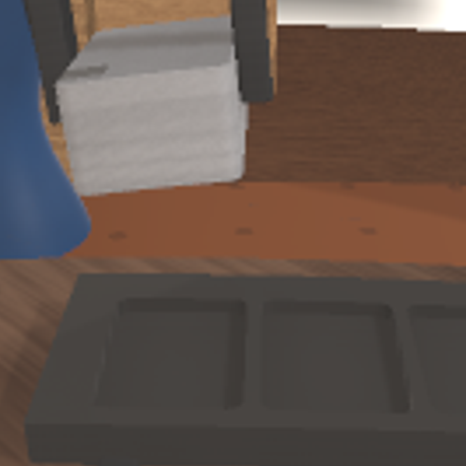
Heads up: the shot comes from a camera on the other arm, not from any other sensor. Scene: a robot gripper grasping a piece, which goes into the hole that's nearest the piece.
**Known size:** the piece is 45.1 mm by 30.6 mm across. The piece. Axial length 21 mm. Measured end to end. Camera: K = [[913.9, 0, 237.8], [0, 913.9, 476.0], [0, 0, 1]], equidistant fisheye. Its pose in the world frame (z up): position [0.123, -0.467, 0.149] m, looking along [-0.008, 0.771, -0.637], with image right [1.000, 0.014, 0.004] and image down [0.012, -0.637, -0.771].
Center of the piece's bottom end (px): (168, 146)
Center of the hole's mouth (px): (174, 348)
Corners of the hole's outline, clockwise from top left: (117, 298), (247, 299), (243, 409), (87, 407)
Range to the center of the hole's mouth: 20.2 cm
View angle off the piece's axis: 71.3 degrees
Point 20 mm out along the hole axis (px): (171, 266)
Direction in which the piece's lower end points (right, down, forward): [0.10, 0.76, 0.64]
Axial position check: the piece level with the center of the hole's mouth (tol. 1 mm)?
No
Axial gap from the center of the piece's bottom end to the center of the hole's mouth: 45.3 mm
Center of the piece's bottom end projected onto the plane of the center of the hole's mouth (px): (175, 339)
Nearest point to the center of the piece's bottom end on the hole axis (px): (167, 152)
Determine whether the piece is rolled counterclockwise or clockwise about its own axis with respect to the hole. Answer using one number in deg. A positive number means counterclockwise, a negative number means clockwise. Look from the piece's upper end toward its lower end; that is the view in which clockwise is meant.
-0.2
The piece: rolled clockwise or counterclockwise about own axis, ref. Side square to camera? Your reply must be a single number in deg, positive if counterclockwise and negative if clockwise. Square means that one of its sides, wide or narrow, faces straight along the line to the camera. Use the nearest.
-8.2
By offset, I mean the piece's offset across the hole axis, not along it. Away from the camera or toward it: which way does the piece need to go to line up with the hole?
toward
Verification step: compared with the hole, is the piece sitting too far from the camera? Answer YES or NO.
YES
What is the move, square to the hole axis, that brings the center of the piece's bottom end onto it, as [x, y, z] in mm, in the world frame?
[-0.1, -3.7, 0.0]
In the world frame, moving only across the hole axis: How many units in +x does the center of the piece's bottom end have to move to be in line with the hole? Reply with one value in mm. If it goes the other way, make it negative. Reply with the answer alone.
-0.1
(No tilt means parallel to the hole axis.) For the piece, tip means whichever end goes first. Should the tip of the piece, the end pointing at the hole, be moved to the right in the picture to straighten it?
No
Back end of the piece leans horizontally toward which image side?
Left
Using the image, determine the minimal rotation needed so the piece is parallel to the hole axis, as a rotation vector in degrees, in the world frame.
[-1, 6, 0]
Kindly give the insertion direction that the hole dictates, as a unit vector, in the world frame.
[0.00, 0.00, -1.00]
